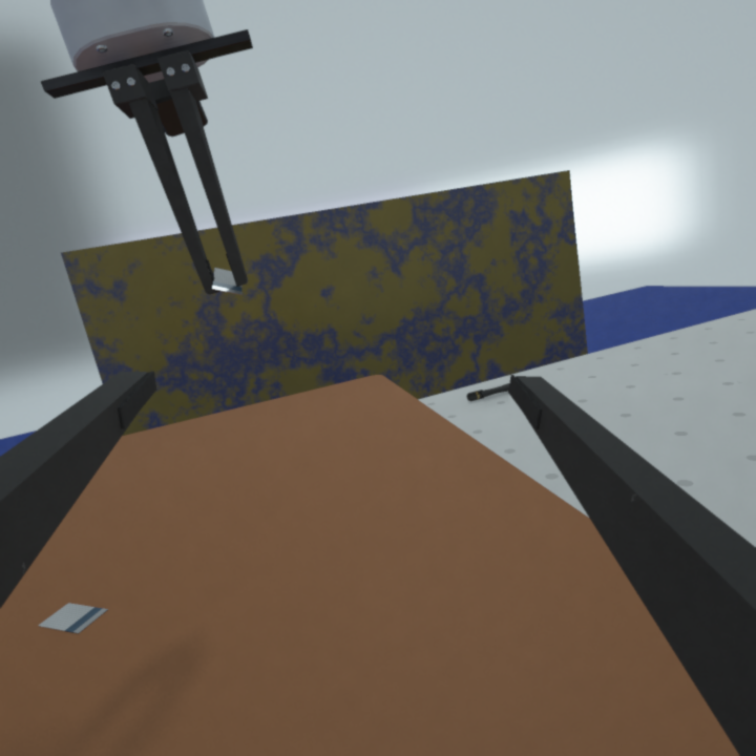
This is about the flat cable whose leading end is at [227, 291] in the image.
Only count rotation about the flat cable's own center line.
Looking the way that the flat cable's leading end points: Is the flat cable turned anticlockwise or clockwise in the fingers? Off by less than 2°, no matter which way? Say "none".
anticlockwise
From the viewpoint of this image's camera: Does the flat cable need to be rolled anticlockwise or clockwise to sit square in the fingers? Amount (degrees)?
31.3° anticlockwise
